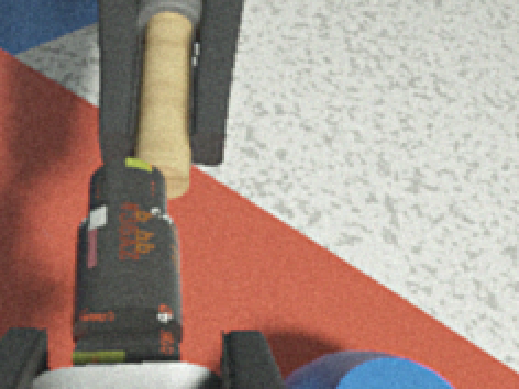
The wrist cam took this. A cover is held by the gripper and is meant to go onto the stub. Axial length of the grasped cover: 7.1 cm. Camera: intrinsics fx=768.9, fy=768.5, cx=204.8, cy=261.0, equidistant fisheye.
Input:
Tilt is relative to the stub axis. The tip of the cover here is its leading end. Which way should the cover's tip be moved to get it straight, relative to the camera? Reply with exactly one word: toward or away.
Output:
toward
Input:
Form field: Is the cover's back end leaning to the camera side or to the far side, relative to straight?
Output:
The back end leans 5.1° to the camera side.
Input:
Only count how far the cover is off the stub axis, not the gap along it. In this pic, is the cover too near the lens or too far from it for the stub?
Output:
Too near
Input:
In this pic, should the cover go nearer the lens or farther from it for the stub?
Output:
Farther
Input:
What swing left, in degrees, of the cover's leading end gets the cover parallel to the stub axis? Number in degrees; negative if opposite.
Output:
-3.2
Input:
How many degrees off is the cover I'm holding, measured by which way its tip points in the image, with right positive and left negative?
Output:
-3.2°
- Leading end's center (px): (127, 184)
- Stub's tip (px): (160, 182)
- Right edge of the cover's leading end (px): (166, 185)
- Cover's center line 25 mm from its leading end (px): (127, 269)
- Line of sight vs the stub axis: 52.7°
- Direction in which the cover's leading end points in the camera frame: [-0.06, -0.80, 0.59]
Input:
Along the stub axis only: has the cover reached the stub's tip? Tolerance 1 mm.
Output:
No
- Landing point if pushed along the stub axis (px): (128, 164)
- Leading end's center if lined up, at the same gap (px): (159, 202)
